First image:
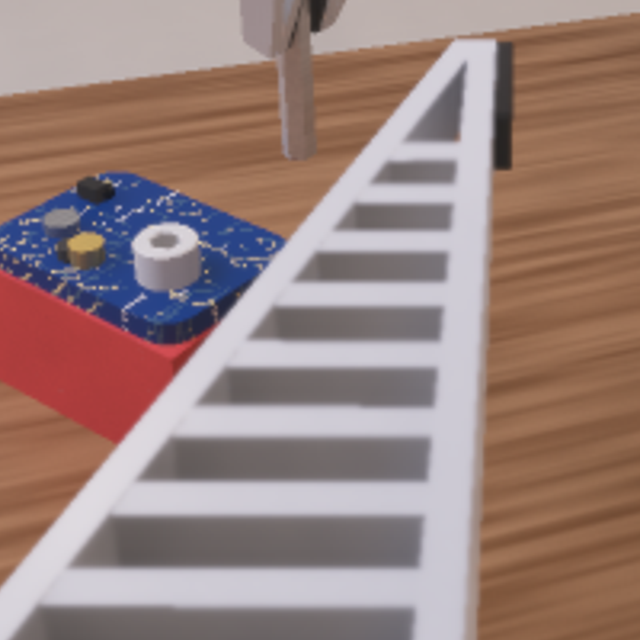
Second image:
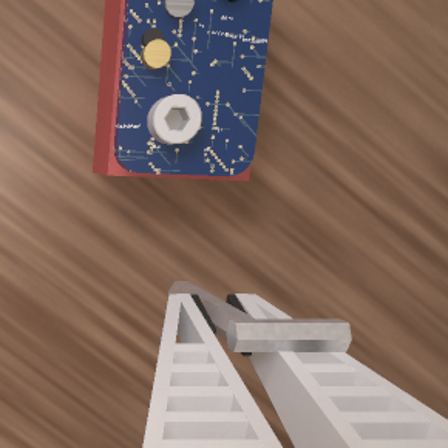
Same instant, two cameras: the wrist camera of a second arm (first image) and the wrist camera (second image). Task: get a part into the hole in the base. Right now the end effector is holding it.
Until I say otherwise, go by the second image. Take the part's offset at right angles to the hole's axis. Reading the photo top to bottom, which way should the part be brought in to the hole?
Toward the top
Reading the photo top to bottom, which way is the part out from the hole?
Toward the bottom
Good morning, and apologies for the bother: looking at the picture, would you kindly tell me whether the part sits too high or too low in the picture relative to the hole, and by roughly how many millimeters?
Too low, by 41.2 mm
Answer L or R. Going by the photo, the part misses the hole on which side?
L
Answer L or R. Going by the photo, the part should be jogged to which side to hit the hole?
R
